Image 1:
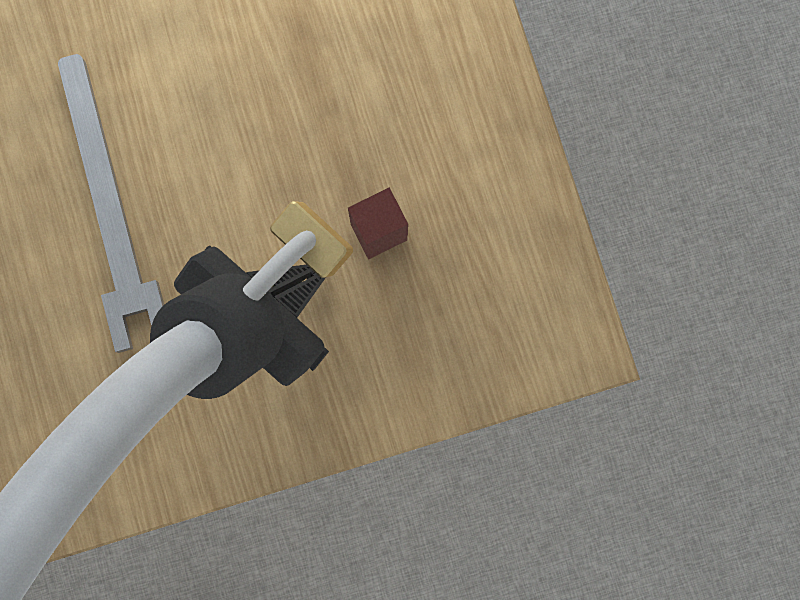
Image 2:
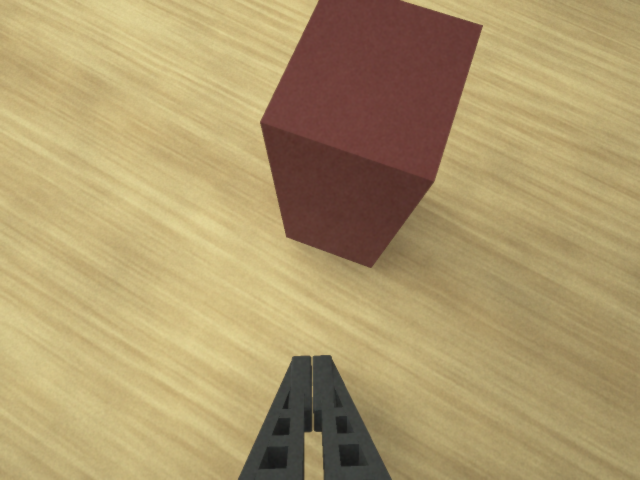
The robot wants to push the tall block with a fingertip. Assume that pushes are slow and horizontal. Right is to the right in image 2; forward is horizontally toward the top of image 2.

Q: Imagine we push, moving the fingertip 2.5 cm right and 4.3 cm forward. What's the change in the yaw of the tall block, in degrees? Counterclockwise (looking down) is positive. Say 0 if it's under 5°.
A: 26
